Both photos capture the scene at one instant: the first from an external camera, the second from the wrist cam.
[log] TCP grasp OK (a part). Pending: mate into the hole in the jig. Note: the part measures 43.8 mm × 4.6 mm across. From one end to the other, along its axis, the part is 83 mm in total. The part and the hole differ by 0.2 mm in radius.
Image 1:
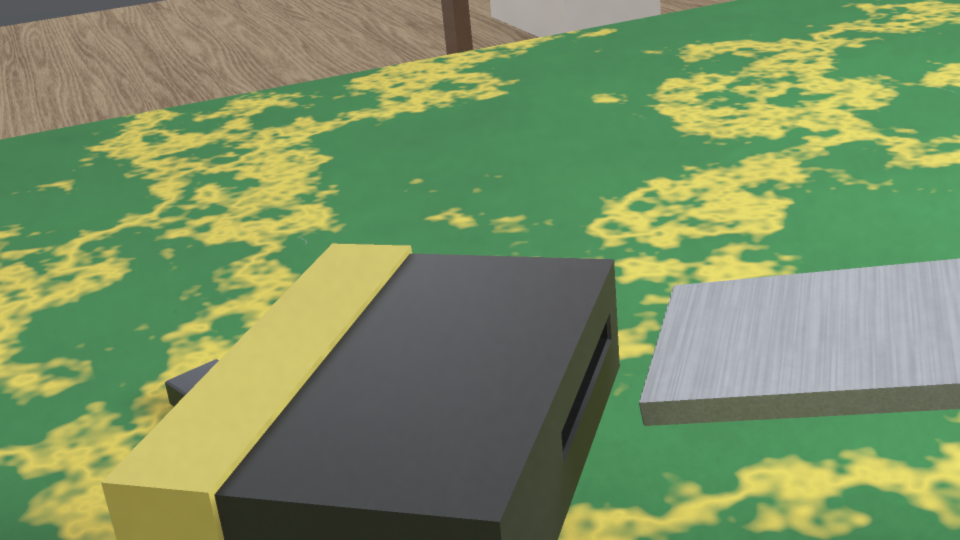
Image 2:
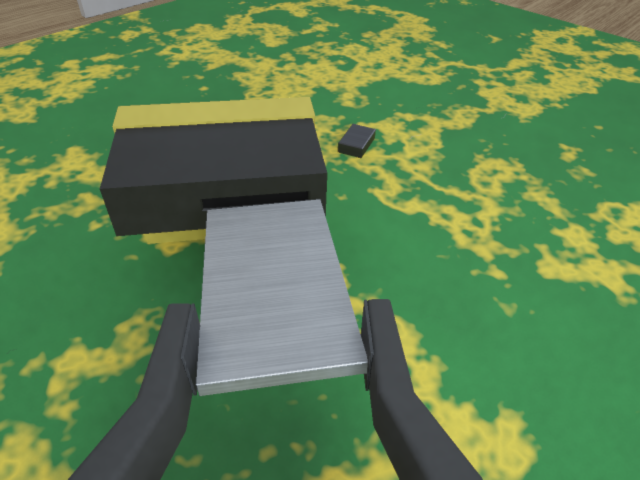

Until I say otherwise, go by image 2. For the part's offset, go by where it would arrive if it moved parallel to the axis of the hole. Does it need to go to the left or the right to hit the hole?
left
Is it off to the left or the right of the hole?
right
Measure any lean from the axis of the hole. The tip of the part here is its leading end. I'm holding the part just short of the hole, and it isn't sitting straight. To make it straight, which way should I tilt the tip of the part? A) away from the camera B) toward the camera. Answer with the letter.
B
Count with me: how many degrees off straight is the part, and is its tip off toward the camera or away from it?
8 degrees, away from the camera.
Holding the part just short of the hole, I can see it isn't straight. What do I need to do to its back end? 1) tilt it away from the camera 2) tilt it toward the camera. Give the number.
1
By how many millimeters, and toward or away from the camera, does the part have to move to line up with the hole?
5.9 mm away from the camera.
